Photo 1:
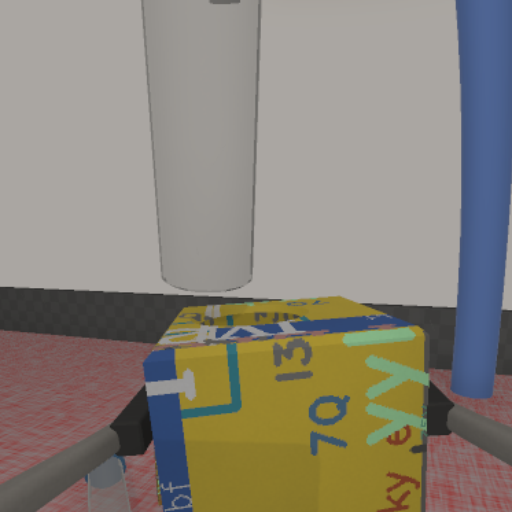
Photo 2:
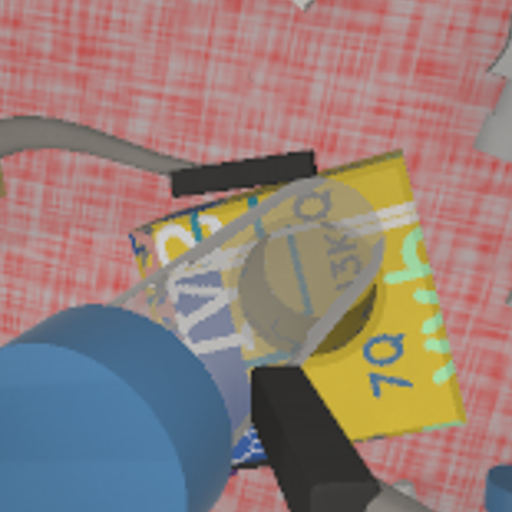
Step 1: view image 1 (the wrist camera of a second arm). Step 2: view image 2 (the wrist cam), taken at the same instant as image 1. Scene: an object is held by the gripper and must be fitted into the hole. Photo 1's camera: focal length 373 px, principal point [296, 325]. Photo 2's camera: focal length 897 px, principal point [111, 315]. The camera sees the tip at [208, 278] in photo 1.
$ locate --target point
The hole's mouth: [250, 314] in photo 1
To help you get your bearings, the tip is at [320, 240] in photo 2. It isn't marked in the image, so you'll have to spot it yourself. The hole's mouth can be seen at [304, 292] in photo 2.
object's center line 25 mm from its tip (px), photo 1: [206, 186]
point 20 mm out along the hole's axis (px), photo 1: [245, 240]
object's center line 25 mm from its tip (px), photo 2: [277, 278]
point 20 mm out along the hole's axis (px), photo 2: [294, 311]
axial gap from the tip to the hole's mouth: 10.0 mm
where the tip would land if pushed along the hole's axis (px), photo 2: [323, 233]
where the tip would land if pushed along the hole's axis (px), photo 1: [211, 313]

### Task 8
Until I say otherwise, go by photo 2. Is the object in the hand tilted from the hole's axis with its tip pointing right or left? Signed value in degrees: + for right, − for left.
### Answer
12.1

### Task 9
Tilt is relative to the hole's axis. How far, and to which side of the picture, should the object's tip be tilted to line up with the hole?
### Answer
12.1° to the left

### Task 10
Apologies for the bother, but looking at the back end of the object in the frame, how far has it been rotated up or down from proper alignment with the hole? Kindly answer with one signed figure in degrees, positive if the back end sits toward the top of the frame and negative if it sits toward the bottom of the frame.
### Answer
-8.7°

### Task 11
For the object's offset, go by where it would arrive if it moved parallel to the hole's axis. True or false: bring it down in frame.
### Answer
True

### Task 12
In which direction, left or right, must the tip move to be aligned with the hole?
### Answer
left

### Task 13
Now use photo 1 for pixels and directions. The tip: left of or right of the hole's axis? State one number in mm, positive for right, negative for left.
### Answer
-10.9

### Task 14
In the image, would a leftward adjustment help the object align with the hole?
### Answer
No
